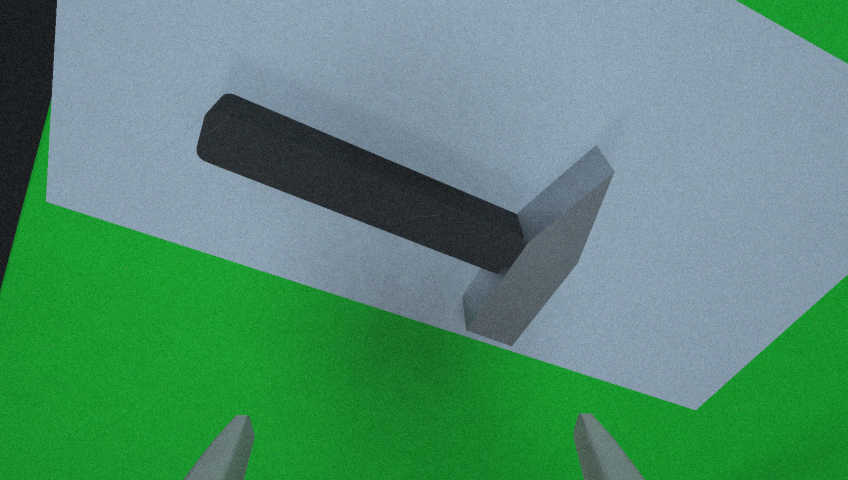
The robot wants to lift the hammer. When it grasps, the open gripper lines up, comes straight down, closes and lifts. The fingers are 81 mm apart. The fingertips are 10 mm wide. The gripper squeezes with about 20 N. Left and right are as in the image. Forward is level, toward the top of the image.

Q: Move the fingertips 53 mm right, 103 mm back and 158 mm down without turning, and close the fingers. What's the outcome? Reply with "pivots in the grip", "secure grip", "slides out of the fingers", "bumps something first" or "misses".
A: pivots in the grip

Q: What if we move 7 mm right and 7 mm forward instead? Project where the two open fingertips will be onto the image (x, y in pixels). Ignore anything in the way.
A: [277, 407] and [610, 405]
